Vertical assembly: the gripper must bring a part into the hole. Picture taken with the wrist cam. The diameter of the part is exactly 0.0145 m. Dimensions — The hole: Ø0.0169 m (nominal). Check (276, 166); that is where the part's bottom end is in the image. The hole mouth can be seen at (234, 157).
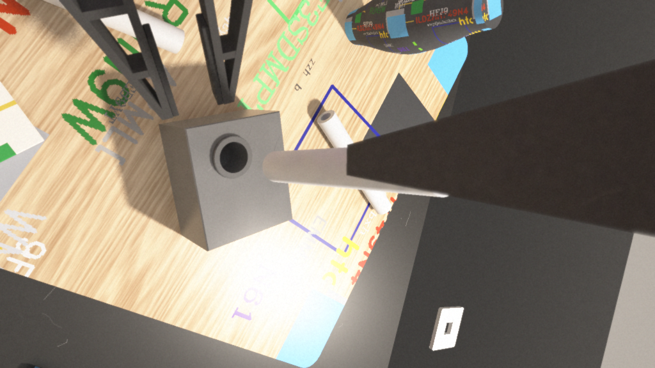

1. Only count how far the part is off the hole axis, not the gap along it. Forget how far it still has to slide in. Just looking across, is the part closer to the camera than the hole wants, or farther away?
farther away
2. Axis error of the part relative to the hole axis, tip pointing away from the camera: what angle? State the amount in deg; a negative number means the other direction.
+11
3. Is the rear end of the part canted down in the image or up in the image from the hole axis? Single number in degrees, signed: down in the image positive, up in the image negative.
-5
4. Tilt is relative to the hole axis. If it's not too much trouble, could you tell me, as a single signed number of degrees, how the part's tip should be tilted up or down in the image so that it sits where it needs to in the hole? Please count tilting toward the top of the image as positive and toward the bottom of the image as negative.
+5°
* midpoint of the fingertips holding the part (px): (383, 161)
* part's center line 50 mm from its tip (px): (334, 167)
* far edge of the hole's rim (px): (247, 160)
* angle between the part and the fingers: 0°
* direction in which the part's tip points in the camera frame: [-0.53, -0.04, 0.85]
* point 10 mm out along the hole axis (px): (243, 159)
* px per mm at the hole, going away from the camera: 1.7
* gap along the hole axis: 38.0 mm
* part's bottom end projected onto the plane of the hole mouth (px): (236, 157)
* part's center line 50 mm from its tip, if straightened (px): (351, 183)
